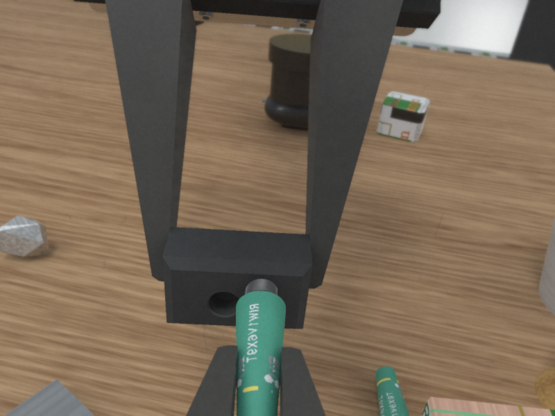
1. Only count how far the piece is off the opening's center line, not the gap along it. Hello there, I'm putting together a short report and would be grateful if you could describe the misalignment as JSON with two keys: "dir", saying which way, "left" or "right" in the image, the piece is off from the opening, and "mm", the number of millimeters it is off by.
{"dir": "right", "mm": 10}
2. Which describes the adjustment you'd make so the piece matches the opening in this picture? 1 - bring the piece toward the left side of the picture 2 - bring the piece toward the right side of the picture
1
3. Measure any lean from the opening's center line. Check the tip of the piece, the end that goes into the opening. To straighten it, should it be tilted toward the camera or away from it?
Away from it
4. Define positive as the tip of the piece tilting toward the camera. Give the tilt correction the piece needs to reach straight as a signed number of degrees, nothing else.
-3
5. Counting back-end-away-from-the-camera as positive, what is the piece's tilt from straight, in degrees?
3 degrees
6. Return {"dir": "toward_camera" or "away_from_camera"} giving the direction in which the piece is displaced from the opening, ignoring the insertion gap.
{"dir": "toward_camera"}
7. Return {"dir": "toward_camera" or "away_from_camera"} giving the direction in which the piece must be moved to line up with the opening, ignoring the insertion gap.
{"dir": "away_from_camera"}
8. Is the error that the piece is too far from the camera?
No
